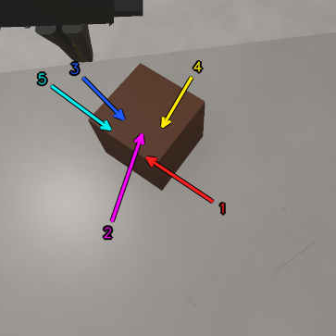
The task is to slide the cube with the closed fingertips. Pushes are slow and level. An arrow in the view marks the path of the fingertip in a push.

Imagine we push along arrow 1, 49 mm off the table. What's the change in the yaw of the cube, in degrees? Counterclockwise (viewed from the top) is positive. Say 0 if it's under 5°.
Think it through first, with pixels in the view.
The push goes from [211, 201] to [147, 158].
In the view, it goes mostly left.
The center of mass is at [151, 128]. Projected to the push's height, it's at [148, 117].
The push's line passes below the center of mass.
Pushing left, below the center of mass, turns it clockwise.
Answer: -18
